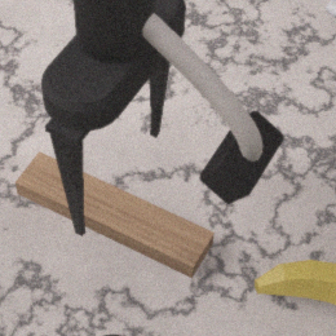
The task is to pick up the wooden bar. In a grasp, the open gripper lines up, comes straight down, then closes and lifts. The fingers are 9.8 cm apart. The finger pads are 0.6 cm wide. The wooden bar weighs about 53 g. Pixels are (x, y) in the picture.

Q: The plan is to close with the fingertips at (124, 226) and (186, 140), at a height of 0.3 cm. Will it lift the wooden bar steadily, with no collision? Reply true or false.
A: false
